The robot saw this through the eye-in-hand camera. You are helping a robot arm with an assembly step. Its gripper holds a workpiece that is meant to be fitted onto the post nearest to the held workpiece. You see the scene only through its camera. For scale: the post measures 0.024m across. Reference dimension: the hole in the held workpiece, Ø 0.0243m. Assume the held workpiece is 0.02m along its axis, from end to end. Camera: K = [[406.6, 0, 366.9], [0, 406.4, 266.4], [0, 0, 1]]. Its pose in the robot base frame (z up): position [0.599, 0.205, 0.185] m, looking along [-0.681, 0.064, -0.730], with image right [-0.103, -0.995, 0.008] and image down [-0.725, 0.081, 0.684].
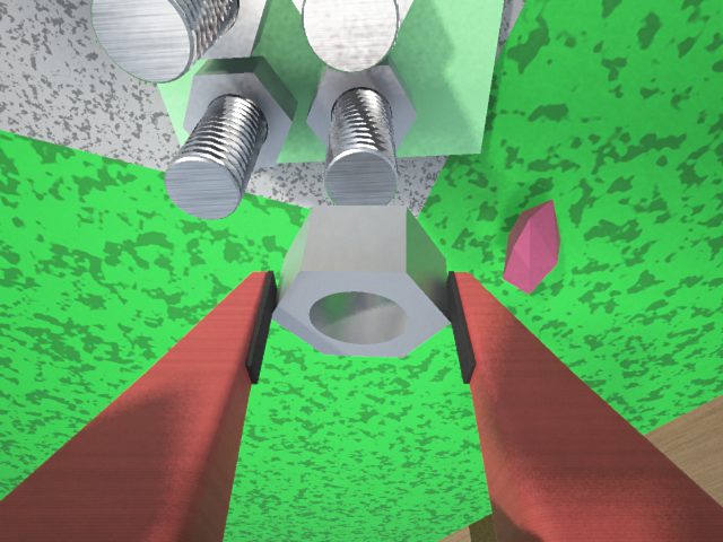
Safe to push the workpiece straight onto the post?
No. Tilt the workpiece's rear end 4° right and 8° toward the camera, pivoting on its leading end. Shift the workpiece 0.9 mm left and 7.3 mm toward the camera. Then slide it straight on.
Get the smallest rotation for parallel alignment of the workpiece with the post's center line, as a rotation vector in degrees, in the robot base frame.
[5, 8, 0]
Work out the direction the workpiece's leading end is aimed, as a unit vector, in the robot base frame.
[0.13, -0.09, -0.99]
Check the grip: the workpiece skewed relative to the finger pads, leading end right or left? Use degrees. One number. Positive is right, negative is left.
4
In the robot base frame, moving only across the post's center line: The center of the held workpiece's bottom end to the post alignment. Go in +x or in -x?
+x
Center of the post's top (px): (361, 184)
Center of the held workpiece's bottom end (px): (364, 256)
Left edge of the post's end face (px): (326, 184)
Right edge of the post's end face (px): (396, 184)
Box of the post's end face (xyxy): [326, 151, 396, 212]
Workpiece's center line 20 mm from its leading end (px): (358, 319)
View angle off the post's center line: 32°
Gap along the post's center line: 25.4 mm
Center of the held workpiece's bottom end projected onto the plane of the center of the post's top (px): (364, 204)
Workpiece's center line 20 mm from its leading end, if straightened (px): (364, 312)
